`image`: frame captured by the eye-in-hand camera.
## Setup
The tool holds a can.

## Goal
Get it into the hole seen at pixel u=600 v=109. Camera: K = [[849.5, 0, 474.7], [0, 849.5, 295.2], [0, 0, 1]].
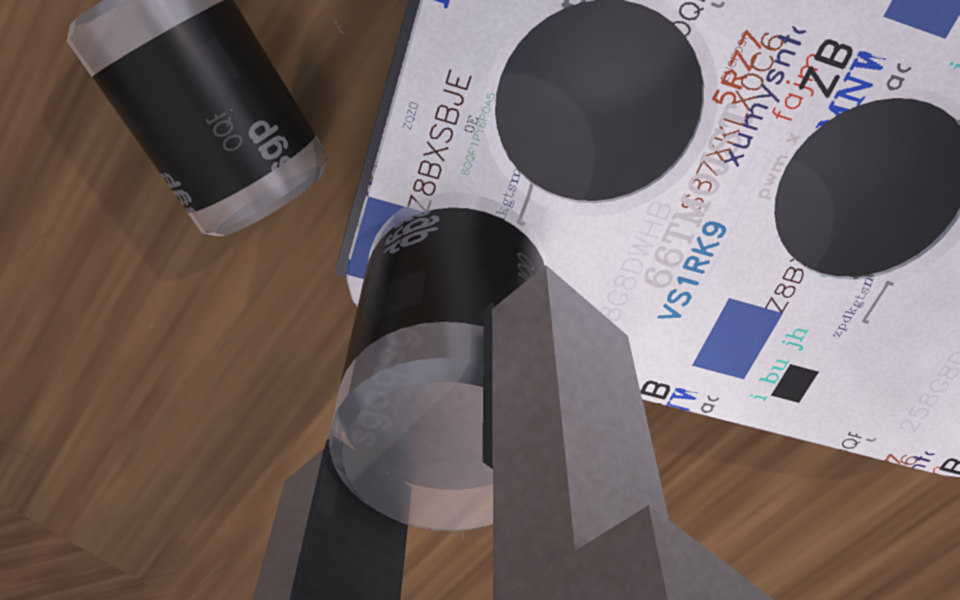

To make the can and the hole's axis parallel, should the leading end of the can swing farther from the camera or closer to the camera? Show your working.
If it were straight, the can would be seen about 29° from end-on
It's seen about 32° from end-on
Its rear end leans 32 - 29 = 3° farther from the camera, so its leading end points closer to the camera
Final answer: farther
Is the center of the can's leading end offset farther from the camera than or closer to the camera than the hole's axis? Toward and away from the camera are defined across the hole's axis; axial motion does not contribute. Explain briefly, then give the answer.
Leading end at x=457, y=266, hole at x=600, y=109
Gap along the axis ≈ 6.7 mm
Pushed straight in, it lands at x=457, y=248
Its miss has a component of 108.3 px farther from the camera
Scale that way ≈ 5.34 px/mm
Offset = 108.3 / 5.34 = 20.3 mm
Final answer: farther
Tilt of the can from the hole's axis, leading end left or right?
right
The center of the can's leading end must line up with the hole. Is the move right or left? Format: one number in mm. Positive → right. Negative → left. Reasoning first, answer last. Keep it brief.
Leading end at x=457, y=266, hole at x=600, y=109
Gap along the axis ≈ 6.7 mm
Pushed straight in, it lands at x=457, y=248
Its miss has a component of 165.6 px left
Scale that way ≈ 5.8 px/mm
Offset = 165.6 / 5.8 = 28.6 mm
Final answer: 28.6
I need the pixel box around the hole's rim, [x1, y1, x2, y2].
[495, 1, 705, 205]
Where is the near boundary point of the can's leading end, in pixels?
x=440, y=199
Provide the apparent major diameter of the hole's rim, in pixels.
216
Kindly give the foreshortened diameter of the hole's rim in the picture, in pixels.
198
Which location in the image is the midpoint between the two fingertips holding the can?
x=445, y=404
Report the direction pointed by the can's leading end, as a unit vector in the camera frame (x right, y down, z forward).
[0.01, -0.56, 0.83]
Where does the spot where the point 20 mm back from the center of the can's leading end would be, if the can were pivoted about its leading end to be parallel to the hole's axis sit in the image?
x=458, y=328
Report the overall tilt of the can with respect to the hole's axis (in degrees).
4
